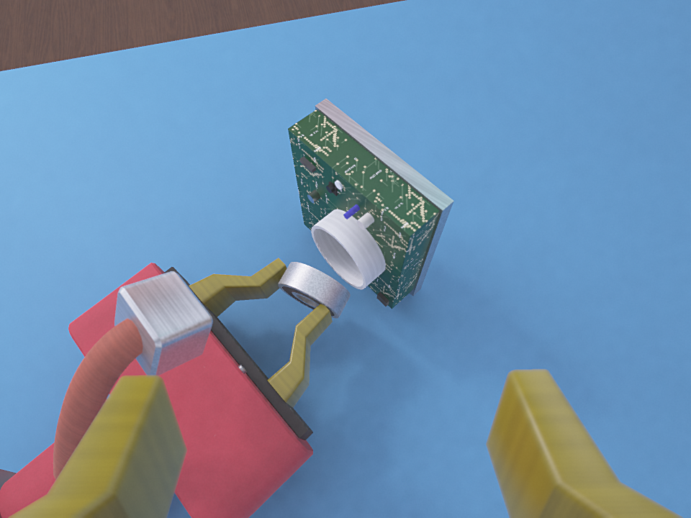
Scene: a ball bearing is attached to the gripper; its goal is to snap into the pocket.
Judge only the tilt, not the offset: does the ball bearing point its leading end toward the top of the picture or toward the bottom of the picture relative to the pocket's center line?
Up
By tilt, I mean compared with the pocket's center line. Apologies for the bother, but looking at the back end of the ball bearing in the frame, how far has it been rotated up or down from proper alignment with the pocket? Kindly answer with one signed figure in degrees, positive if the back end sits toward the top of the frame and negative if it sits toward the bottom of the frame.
-21°
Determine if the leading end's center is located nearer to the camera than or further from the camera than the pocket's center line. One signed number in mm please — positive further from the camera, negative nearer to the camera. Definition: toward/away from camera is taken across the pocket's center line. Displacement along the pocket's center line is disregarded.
12.1
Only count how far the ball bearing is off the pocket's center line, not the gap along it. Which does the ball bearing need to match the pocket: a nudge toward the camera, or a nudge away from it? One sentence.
It needs a nudge toward the camera.
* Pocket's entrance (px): [337, 258]
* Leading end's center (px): [320, 280]
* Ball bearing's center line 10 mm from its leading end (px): [311, 295]
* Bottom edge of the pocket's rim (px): [360, 285]
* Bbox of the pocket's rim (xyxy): [314, 229, 362, 285]
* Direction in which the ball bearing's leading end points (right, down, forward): [0.46, -0.84, 0.28]
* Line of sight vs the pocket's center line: 73 degrees
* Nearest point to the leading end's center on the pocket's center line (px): [320, 272]
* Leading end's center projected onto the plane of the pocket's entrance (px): [336, 266]
